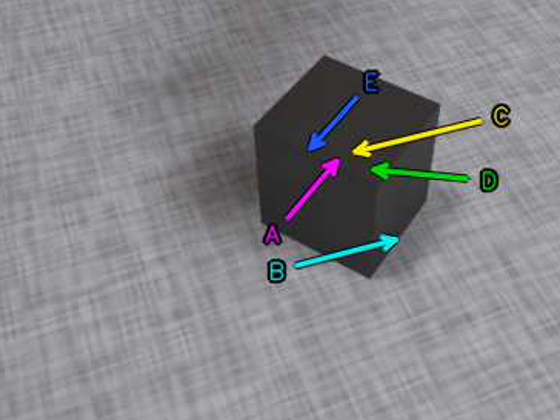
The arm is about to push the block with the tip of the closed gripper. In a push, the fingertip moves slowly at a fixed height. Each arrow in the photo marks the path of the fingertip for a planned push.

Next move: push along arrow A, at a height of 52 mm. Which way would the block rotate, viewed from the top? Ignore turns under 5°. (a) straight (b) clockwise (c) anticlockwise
a
